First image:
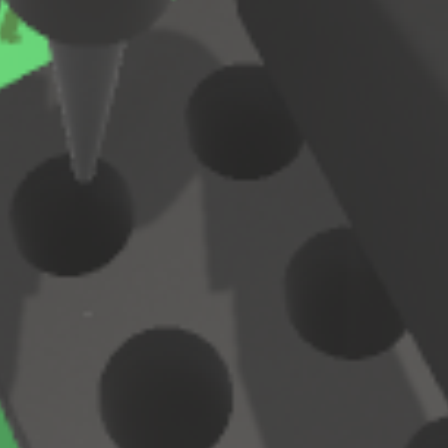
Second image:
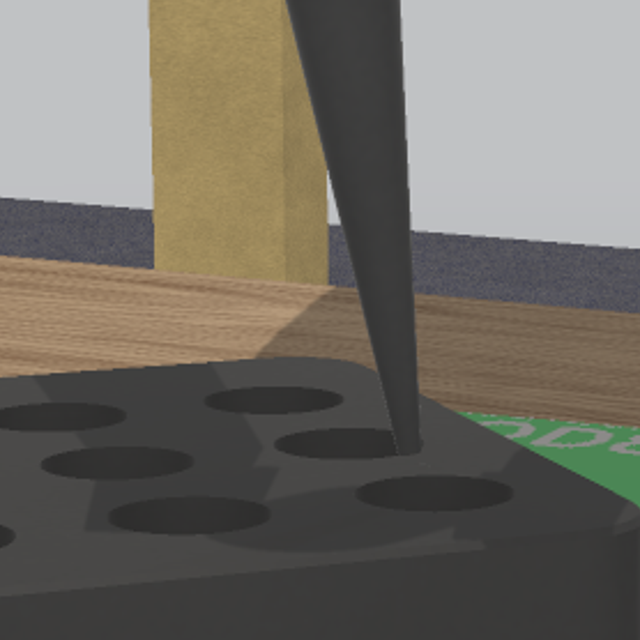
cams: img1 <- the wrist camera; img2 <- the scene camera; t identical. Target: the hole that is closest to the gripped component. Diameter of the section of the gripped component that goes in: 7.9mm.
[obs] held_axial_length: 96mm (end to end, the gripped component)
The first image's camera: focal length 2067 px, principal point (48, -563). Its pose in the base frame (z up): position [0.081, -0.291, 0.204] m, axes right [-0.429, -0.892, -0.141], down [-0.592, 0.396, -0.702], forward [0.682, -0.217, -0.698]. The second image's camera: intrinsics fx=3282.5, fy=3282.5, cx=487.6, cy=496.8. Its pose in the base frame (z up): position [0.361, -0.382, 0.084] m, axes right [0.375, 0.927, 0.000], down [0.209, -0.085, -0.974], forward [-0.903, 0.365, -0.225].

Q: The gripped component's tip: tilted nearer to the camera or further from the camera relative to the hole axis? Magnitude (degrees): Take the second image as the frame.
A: Nearer, 1°
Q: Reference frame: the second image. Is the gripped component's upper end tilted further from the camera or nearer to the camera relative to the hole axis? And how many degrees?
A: Further, 1°
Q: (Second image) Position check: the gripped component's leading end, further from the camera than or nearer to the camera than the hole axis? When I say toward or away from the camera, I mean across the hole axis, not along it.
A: Nearer
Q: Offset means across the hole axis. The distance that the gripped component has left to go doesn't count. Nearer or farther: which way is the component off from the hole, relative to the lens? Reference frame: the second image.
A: Nearer
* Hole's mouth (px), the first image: (71, 213)
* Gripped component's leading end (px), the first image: (83, 173)
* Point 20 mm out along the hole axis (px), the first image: (38, 101)
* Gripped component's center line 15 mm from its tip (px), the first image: (85, 88)
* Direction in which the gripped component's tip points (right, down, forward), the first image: [0.00, 0.71, 0.71]
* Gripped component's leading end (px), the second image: (409, 452)
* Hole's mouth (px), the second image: (434, 493)
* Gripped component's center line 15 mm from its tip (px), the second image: (377, 228)
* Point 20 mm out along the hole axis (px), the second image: (433, 195)
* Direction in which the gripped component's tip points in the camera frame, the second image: [0.14, 0.97, 0.21]
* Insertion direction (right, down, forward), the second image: [0.00, 0.97, 0.23]
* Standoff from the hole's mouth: 3 mm
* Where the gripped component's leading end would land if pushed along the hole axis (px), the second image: (410, 499)
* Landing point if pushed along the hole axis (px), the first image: (88, 190)
